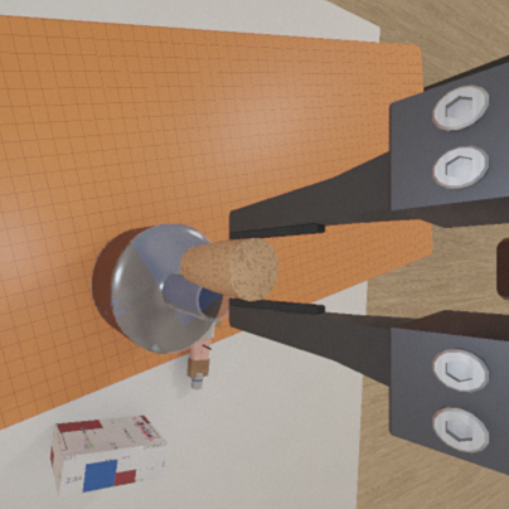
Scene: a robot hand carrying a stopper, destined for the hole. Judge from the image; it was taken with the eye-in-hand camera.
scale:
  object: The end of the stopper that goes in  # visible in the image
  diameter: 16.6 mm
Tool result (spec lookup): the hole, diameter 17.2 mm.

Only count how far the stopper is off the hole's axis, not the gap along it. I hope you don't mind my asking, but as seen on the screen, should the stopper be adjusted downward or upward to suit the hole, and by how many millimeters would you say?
Downward, 12 mm

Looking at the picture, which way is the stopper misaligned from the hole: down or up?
Up

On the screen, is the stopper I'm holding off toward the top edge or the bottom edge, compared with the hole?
top

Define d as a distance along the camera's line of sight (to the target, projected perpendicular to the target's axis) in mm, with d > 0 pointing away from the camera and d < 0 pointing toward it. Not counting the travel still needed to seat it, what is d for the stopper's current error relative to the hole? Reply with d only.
-21
